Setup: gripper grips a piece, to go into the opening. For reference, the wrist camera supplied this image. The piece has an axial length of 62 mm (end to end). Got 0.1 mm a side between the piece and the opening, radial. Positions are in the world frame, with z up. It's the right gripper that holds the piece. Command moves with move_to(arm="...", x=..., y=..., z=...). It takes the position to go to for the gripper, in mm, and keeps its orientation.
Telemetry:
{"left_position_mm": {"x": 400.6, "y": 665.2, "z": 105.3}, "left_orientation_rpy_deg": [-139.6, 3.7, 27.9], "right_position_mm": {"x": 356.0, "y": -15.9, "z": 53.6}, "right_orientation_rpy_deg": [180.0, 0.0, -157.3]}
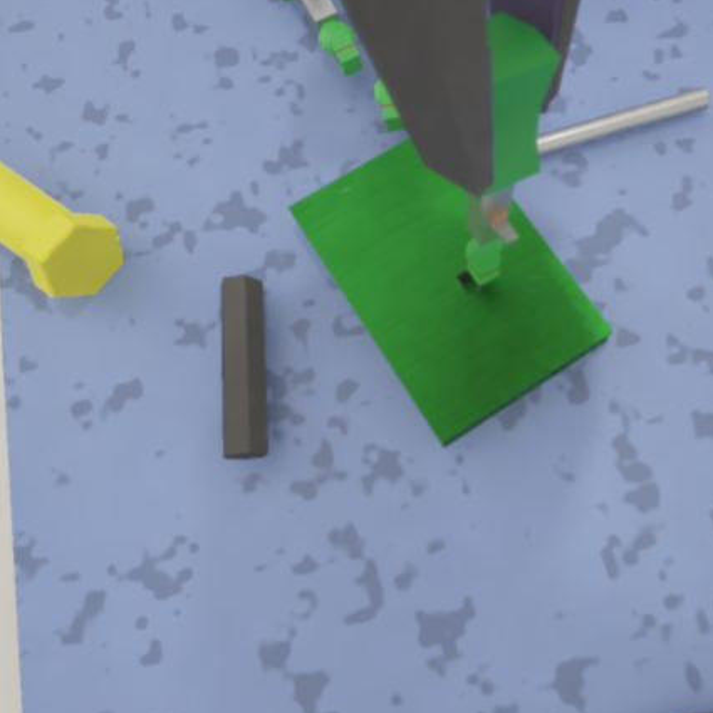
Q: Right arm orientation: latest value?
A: [180.0, 0.0, -157.3]
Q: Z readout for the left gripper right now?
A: 105.3 mm
